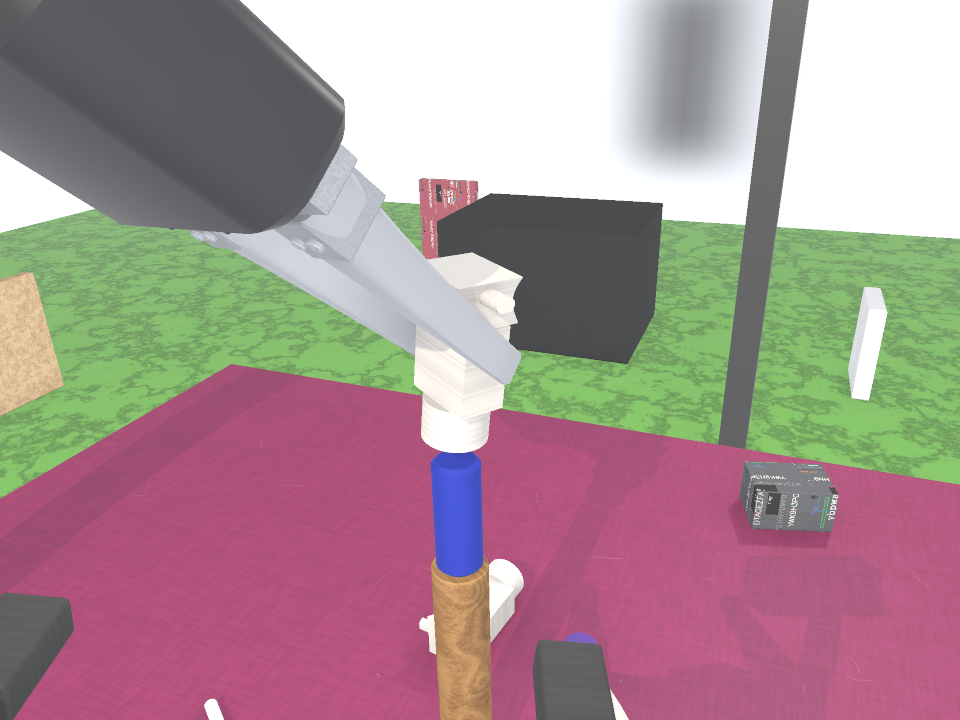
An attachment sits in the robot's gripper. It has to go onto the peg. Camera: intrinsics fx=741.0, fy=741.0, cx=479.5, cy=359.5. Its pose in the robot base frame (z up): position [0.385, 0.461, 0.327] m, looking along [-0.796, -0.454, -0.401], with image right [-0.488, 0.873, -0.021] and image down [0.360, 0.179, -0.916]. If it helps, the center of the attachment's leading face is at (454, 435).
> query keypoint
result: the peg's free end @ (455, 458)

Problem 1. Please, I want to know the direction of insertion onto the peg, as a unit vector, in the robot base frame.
[0.00, 0.00, -1.00]
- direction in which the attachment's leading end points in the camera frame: [-0.07, 0.90, 0.43]
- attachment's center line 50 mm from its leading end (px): (463, 312)
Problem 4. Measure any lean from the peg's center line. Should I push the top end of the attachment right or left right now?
Left
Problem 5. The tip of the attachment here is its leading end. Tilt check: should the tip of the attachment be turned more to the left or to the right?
right
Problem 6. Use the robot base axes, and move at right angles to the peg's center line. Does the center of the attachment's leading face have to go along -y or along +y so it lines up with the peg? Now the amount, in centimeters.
-y, 0.20 cm
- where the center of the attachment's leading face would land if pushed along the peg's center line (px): (455, 464)
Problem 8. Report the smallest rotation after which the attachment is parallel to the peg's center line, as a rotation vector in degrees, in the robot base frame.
[6, 1, 0]
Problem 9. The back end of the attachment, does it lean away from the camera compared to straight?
No
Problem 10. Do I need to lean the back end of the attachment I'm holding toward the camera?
No.
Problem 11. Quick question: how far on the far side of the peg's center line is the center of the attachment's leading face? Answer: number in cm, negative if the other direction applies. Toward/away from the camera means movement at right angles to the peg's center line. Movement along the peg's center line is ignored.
-0.39
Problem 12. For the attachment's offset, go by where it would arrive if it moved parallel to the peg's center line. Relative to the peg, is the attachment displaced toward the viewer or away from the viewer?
Toward the viewer
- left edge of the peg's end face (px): (435, 459)
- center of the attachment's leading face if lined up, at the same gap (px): (454, 430)
